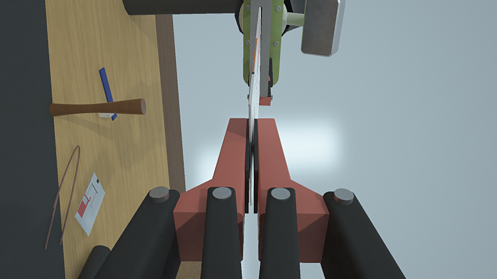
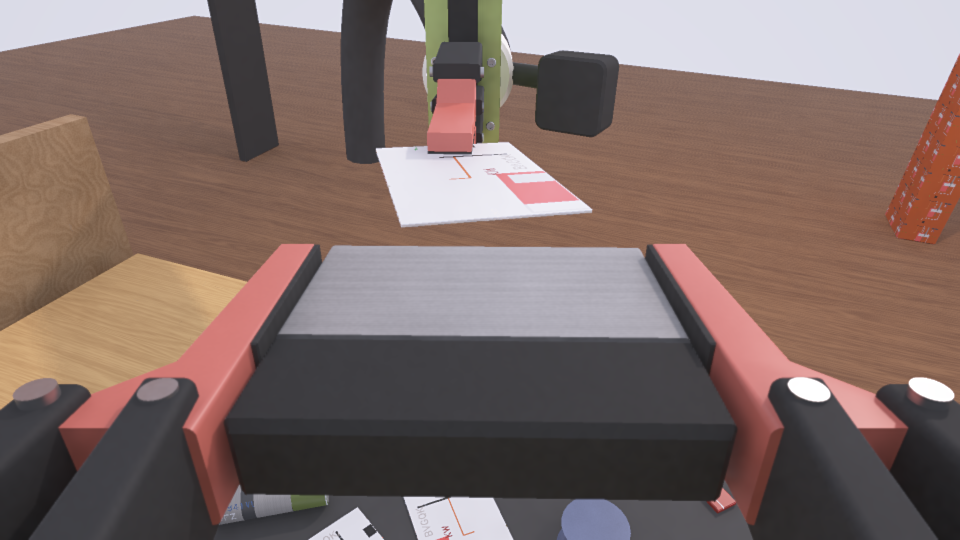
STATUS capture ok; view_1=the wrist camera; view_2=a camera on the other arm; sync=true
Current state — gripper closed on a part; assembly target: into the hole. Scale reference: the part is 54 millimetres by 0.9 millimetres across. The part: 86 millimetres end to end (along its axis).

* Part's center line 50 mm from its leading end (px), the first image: (255, 106)
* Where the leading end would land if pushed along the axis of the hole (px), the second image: (501, 274)
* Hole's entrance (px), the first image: (259, 50)
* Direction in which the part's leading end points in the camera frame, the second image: [0.24, 0.43, -0.87]

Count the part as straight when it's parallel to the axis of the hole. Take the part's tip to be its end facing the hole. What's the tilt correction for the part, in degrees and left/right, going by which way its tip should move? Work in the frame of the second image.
15° left
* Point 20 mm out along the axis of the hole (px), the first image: (259, 56)

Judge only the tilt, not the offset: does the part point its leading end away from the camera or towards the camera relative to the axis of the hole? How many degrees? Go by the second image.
Towards, 1 degree
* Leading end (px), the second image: (500, 218)
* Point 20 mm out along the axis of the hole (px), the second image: (486, 239)
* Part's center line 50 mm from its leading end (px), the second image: (462, 170)
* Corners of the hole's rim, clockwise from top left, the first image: (260, 8), (262, 8), (259, 87), (257, 87)

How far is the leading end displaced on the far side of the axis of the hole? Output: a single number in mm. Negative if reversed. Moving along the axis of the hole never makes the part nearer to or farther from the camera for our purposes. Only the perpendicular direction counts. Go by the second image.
0
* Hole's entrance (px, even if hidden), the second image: (485, 275)

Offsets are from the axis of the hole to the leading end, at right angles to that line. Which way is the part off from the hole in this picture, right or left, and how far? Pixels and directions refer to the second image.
Right, 4 mm

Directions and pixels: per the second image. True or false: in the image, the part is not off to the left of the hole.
True
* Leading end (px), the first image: (259, 55)
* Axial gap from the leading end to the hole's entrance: 34 mm
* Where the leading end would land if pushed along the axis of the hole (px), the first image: (260, 44)
